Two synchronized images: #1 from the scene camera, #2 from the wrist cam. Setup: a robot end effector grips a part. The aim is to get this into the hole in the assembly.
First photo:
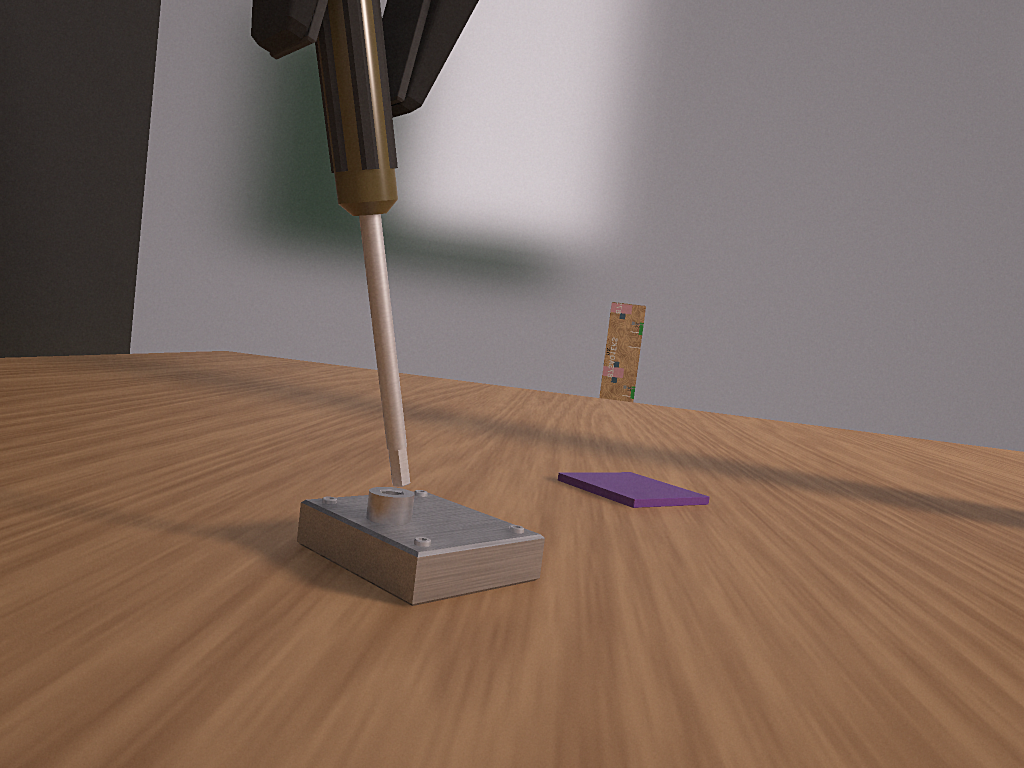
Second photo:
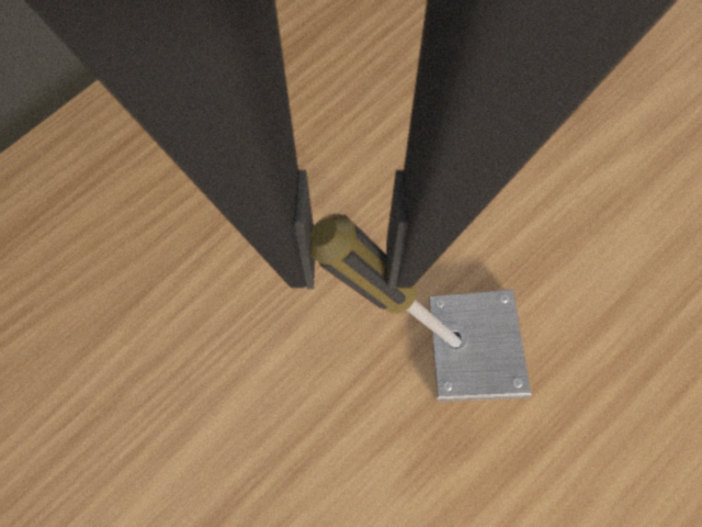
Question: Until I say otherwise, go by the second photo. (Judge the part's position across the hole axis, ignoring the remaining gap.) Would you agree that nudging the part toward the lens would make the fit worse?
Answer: Yes

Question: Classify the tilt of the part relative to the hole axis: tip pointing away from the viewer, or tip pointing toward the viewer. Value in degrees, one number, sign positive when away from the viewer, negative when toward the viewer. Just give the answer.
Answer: +1

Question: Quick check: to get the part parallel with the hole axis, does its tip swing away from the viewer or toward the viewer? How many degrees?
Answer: 1 degree toward

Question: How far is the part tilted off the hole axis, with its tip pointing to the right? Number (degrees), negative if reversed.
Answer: +15
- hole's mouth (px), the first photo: (391, 492)
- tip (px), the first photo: (401, 483)
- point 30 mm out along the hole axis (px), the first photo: (404, 378)
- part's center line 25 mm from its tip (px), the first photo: (390, 390)
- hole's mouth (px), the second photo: (455, 336)
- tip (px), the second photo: (456, 342)
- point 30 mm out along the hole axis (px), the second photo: (454, 317)
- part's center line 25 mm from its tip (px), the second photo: (439, 328)
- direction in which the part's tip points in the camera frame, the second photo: [0.47, 0.38, 0.80]
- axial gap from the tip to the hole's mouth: 3 mm
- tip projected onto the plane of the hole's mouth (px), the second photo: (456, 344)
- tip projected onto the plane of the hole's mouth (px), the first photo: (400, 495)

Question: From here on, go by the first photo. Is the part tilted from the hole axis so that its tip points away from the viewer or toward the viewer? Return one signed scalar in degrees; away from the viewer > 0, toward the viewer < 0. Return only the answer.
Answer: +10

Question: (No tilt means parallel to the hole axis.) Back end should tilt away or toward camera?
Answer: away
